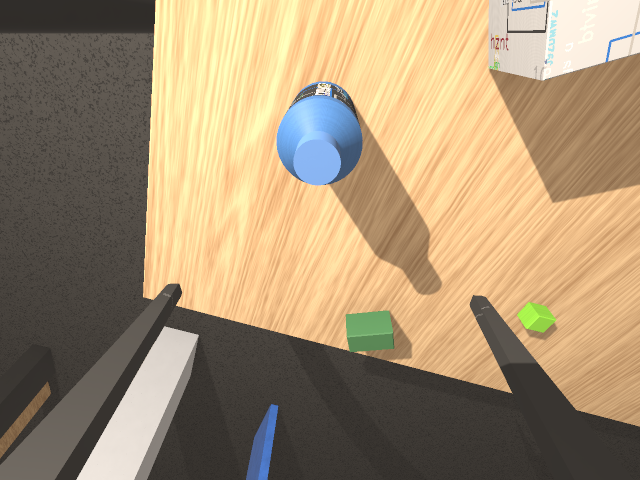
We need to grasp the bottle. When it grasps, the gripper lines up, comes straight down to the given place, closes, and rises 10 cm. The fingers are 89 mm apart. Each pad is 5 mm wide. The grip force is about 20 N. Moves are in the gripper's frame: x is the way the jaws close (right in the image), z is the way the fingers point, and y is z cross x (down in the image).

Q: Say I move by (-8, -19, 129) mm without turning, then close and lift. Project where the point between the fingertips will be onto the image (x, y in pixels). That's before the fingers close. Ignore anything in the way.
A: (317, 124)

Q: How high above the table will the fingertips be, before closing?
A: 97 mm

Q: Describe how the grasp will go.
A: It slips out as the fingers close.
